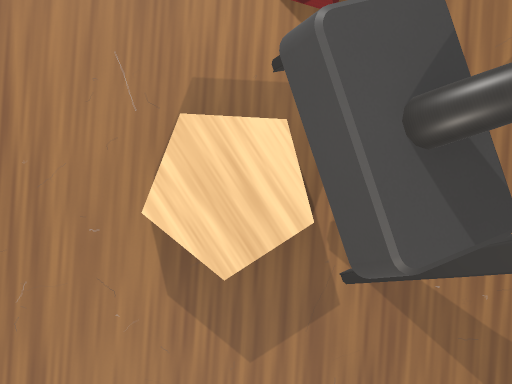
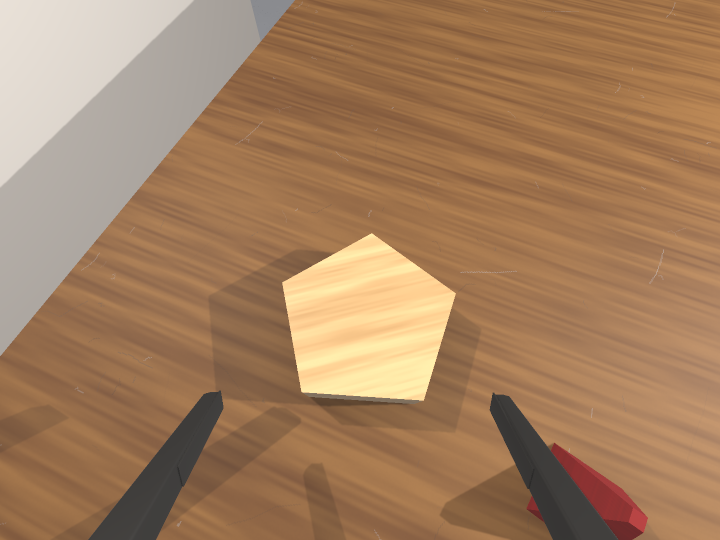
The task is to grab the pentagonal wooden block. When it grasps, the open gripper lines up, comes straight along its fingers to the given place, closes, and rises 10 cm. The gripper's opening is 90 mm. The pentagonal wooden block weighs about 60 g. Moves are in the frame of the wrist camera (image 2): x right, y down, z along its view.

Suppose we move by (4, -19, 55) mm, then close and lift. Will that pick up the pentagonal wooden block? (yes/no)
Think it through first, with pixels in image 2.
Open fingertips: (275, 320) and (457, 321)
Their height above the table: 5 mm
Way in: clear.
The fingers overlap it by 32 mm from their tips.
Width at the pads: 73 mm
Once gripped, the pads press on it about 20° from head-on.
Weight: about 60 g
Center of mass: (366, 322)
The pads can hold that.
Answer: yes
